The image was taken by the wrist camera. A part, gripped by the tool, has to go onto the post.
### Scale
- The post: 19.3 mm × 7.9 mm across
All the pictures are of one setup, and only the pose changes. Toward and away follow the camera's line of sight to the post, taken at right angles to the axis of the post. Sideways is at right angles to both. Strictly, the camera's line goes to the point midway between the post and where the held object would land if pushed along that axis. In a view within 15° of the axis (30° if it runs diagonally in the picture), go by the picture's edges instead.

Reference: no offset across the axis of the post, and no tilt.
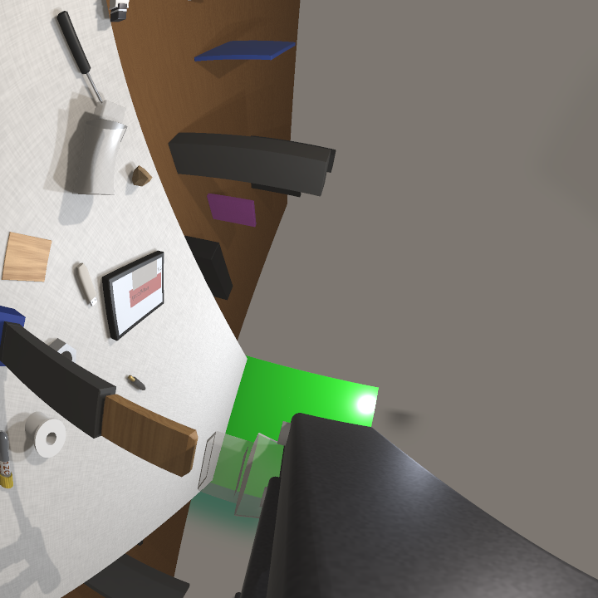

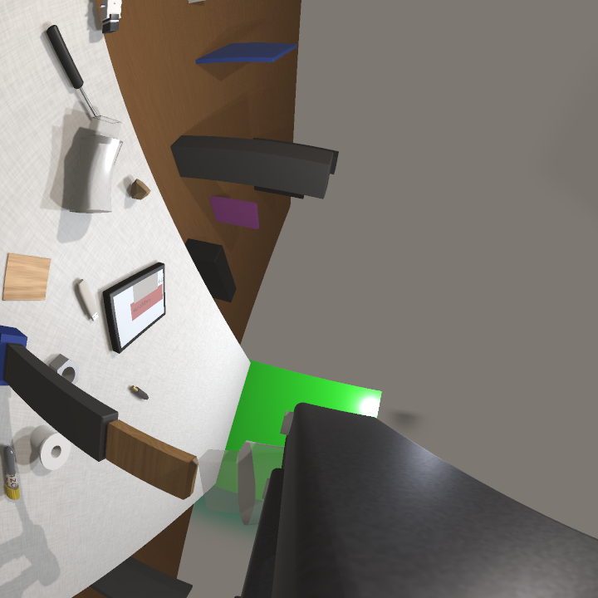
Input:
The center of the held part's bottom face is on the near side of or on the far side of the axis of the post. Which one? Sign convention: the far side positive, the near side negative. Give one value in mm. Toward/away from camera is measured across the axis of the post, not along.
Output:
-2.7
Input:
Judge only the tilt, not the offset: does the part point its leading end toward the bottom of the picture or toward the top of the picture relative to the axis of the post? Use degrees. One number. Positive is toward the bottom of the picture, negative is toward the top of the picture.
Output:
15
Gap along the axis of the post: 5.4 mm
